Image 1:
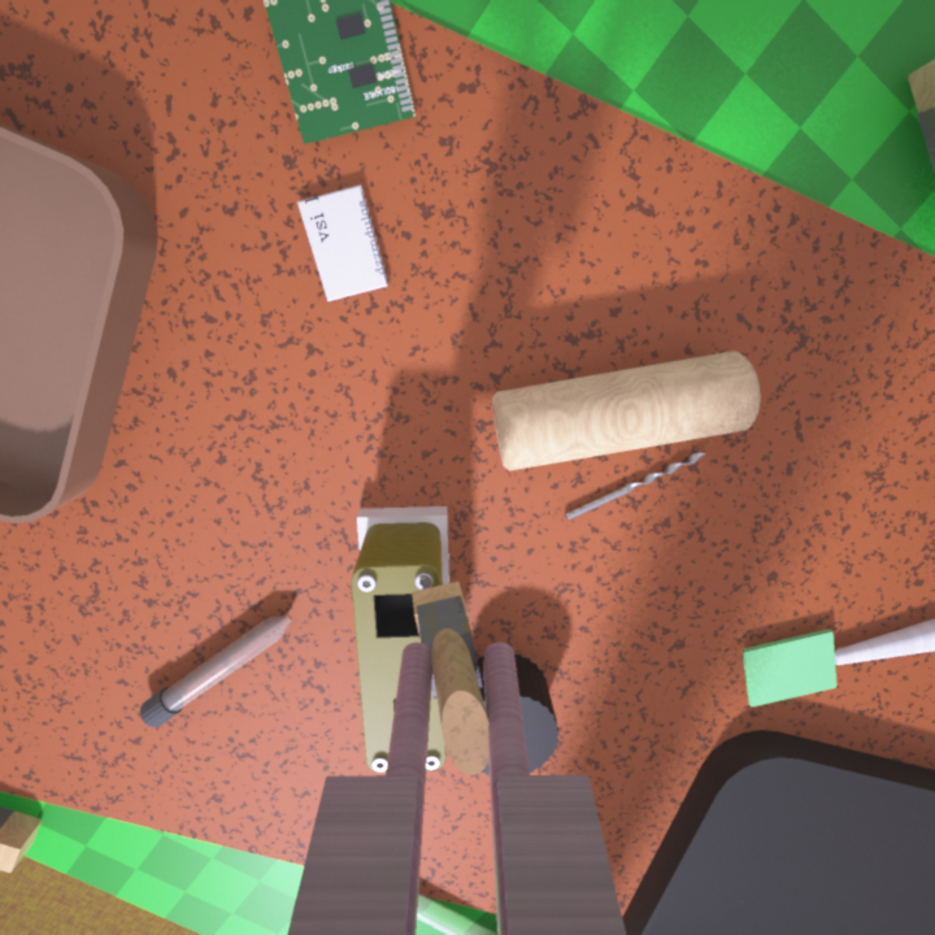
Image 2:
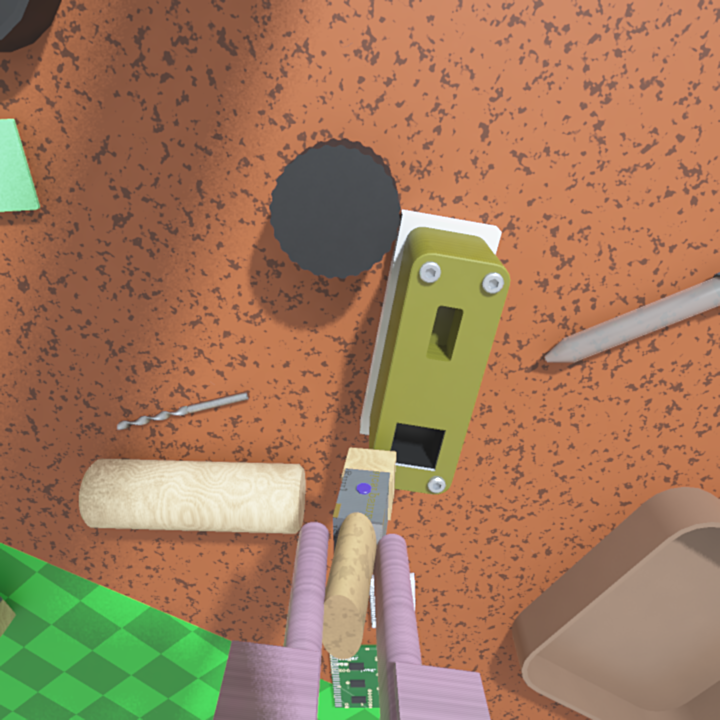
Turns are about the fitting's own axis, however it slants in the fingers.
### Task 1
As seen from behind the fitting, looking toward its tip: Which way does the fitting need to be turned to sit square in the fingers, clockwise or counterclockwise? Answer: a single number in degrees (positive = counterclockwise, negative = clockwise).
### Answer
-11

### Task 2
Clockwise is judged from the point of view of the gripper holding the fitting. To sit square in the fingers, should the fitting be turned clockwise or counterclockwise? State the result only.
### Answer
Clockwise

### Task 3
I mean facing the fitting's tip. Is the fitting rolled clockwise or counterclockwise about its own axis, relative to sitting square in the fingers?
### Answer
Clockwise
